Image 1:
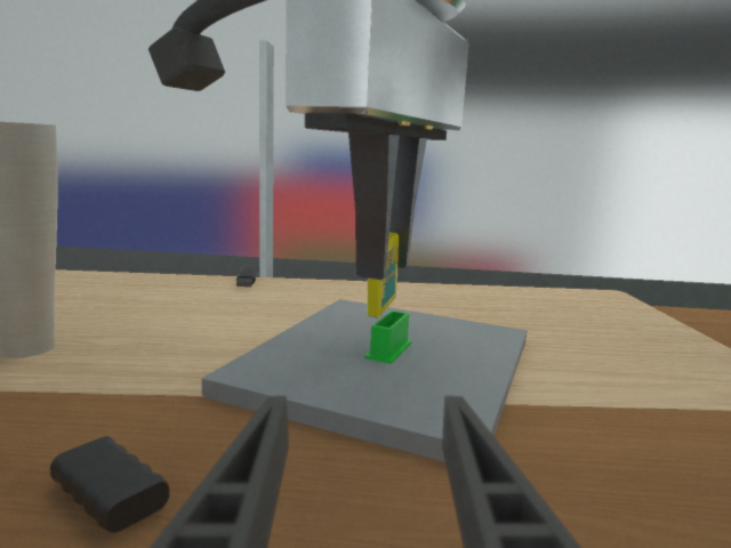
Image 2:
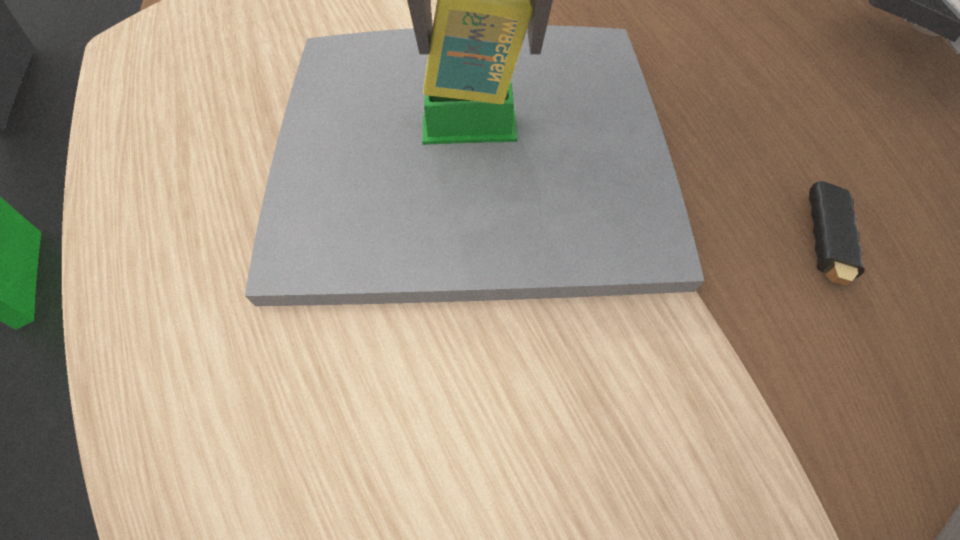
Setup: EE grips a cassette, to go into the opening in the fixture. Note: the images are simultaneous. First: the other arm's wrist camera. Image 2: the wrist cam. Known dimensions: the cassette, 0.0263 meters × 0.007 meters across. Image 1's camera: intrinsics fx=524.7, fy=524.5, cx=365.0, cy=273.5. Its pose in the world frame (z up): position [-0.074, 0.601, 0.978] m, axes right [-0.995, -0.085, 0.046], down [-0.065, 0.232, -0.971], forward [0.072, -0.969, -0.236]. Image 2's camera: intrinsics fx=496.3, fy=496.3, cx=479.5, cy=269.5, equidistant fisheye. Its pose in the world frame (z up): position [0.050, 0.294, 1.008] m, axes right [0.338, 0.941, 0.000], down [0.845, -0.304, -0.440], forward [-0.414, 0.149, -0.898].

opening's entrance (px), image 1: (391, 319)
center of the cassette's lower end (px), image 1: (382, 307)
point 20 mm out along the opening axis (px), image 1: (393, 283)
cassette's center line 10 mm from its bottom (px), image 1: (382, 291)
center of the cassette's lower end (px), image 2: (463, 94)
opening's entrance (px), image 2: (468, 92)
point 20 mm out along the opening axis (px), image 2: (467, 47)
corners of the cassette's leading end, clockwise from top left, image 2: (426, 86), (498, 94), (499, 104), (426, 95)
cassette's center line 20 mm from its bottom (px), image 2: (474, 46)
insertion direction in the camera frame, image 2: [0.00, 0.44, 0.90]
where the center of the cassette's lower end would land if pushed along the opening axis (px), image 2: (463, 105)
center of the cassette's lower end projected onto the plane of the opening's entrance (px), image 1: (381, 316)
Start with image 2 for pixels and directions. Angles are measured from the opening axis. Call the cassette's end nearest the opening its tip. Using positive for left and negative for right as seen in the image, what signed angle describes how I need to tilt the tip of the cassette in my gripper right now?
-11°
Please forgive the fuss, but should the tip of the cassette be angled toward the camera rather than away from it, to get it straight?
No
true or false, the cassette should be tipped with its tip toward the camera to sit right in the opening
false
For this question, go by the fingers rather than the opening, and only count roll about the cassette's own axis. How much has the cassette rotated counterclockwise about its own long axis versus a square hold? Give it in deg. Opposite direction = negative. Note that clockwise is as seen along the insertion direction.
1
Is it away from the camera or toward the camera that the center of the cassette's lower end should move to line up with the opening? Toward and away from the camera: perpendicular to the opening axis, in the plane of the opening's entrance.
away
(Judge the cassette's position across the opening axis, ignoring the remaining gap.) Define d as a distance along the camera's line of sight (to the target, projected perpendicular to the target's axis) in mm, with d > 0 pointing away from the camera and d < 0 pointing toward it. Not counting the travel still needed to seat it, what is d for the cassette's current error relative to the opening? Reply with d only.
-6.1
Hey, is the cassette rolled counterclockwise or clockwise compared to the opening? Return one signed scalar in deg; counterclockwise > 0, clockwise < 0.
-1
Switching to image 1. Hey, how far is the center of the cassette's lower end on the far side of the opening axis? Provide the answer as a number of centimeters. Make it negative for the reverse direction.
0.38
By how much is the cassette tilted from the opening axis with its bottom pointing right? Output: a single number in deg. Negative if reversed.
1
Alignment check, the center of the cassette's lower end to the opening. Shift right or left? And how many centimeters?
0.52 cm right
